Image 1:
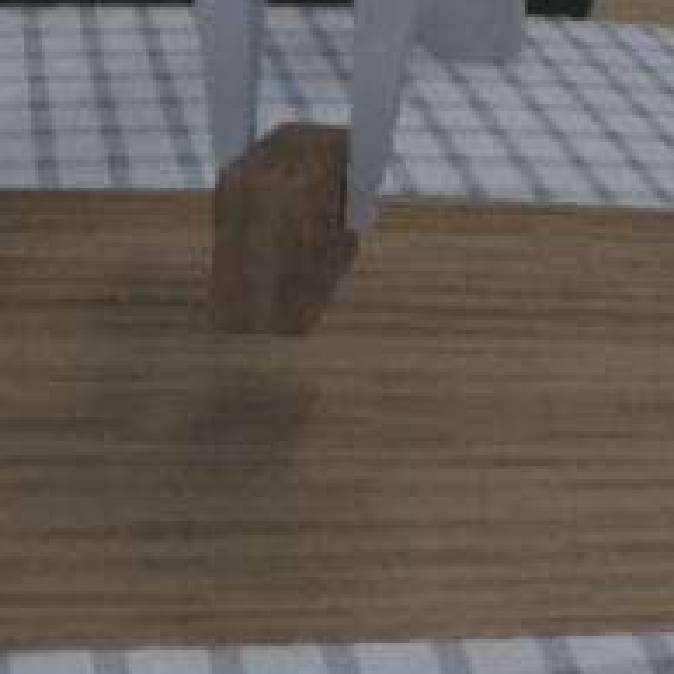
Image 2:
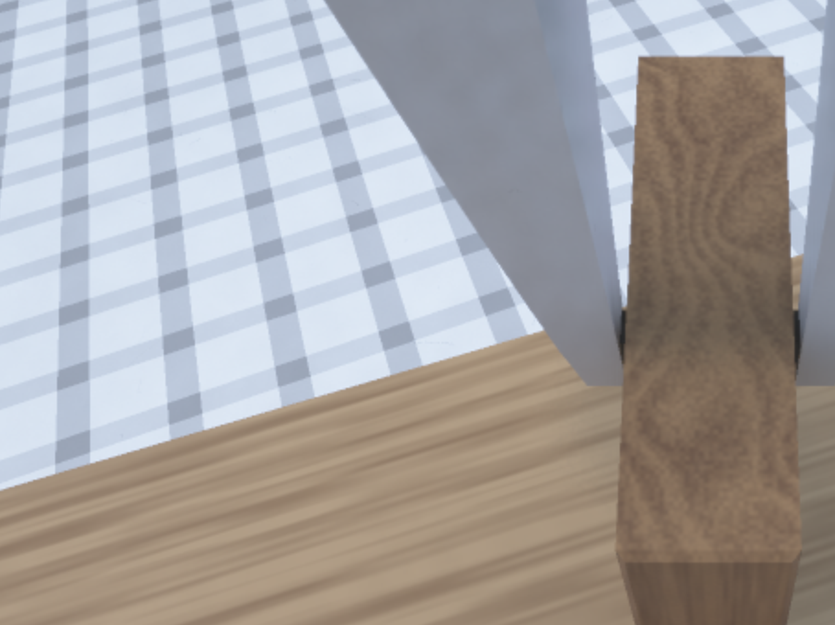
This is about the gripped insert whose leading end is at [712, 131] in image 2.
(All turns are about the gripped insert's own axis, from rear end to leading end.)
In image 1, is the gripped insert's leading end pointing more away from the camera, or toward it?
toward
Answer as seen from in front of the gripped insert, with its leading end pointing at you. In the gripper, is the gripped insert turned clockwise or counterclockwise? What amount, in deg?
0°
